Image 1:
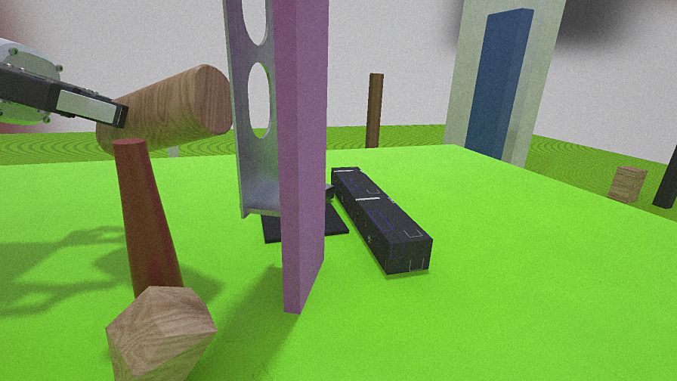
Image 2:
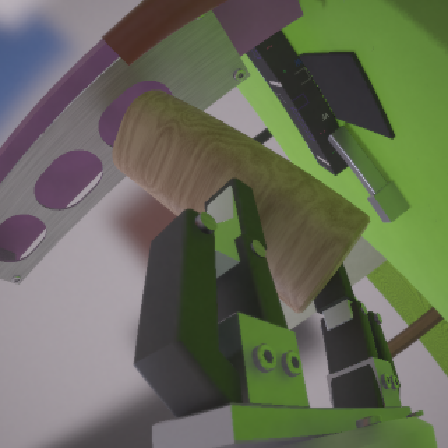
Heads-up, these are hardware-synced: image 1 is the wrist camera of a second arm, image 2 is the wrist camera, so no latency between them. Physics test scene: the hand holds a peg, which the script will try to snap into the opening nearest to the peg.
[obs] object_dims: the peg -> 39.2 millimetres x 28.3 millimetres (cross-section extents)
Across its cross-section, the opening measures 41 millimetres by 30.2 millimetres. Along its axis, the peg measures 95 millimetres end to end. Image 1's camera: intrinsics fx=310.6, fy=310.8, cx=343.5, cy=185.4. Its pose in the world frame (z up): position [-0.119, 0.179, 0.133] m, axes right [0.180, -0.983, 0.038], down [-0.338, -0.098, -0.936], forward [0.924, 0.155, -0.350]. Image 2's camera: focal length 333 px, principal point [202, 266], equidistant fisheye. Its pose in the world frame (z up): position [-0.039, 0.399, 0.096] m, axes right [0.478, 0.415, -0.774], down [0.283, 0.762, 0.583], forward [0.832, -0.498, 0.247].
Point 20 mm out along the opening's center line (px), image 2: [149, 136]
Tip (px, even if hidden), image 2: [142, 131]
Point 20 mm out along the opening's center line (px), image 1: [225, 99]
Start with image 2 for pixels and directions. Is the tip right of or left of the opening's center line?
Left
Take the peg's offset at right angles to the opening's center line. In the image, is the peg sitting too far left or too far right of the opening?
Left
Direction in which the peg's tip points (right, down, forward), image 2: [-0.71, -0.61, 0.34]
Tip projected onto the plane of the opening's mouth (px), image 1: [253, 101]
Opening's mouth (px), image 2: [137, 116]
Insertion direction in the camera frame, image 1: [0.98, 0.10, -0.16]
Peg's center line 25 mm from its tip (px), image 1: [185, 109]
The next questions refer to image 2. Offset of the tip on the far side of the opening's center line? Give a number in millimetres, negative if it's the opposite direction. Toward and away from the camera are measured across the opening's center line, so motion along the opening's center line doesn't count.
-6
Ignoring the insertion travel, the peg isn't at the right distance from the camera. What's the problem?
It's too close to the camera.
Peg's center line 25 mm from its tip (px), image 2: [182, 157]
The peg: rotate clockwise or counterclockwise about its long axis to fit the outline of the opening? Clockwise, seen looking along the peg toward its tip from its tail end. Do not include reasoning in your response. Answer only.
Clockwise
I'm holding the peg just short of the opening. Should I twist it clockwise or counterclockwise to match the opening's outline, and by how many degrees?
Clockwise, 25.7 degrees.
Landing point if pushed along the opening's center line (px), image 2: [128, 109]
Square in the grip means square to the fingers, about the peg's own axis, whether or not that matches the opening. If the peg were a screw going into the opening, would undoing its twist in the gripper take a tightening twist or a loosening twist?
It would take a tightening twist of 16.0 degrees.
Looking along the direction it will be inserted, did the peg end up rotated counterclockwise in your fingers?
Yes
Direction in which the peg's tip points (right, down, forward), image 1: [0.89, -0.10, -0.45]
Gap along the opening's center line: 22 mm
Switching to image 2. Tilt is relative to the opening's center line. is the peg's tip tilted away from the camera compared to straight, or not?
no
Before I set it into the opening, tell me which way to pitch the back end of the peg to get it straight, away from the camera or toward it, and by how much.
Toward the camera by 9.8°
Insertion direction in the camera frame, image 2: [-0.42, -0.76, 0.50]
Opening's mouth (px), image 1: [258, 101]
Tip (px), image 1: [215, 99]
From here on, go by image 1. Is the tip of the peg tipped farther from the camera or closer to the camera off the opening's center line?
Closer
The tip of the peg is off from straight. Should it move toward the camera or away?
away
